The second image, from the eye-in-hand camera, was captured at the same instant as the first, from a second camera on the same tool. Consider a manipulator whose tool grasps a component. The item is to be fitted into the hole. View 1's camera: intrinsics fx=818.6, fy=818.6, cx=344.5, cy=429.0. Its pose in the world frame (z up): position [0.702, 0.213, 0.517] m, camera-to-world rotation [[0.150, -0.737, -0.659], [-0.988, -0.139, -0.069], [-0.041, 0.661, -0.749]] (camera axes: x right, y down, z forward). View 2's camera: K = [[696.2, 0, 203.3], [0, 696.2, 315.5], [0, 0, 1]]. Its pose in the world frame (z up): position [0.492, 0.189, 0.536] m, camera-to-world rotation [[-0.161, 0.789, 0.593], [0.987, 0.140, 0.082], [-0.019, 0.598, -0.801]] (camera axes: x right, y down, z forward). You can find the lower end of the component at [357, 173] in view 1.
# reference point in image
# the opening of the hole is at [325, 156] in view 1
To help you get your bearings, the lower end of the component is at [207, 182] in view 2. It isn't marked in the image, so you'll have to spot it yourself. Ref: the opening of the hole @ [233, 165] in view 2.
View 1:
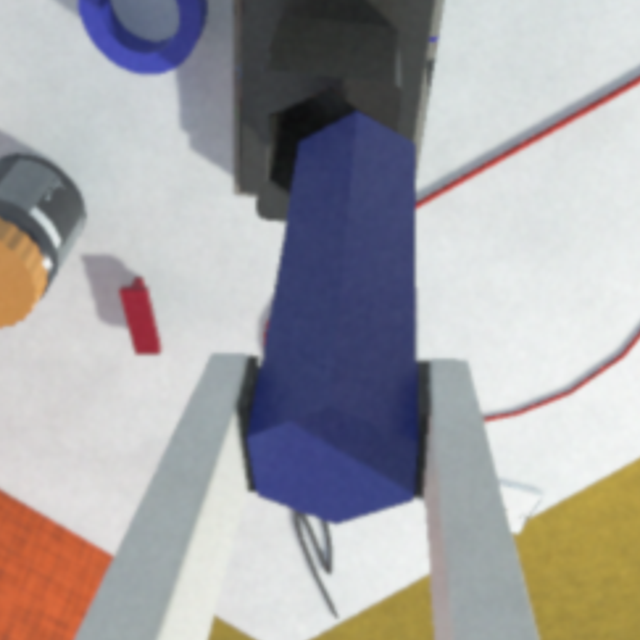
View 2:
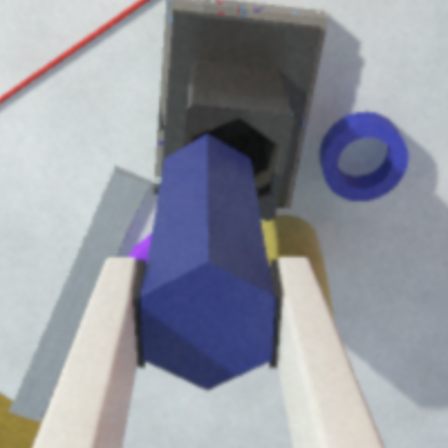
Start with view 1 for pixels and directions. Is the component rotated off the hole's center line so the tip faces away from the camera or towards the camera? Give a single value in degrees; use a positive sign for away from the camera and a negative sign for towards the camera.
-6.9
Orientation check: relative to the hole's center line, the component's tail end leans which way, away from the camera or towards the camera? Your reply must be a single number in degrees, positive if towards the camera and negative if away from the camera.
-6.9
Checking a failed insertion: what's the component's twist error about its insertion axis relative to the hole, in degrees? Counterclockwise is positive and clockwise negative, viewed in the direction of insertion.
6.0°
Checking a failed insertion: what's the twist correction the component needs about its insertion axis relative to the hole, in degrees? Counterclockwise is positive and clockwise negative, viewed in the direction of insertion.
-6.0°
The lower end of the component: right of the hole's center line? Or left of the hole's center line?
right
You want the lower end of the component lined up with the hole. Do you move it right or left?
left
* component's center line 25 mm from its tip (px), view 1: [353, 225]
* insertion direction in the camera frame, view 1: [0.04, -0.66, 0.75]
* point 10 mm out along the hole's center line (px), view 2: [233, 177]
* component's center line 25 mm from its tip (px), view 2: [207, 207]
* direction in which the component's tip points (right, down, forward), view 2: [0.00, -0.50, 0.87]
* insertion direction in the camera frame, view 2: [0.02, -0.60, 0.80]
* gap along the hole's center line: 13.3 mm
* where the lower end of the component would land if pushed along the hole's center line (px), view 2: [207, 167]
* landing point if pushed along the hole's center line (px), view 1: [359, 153]
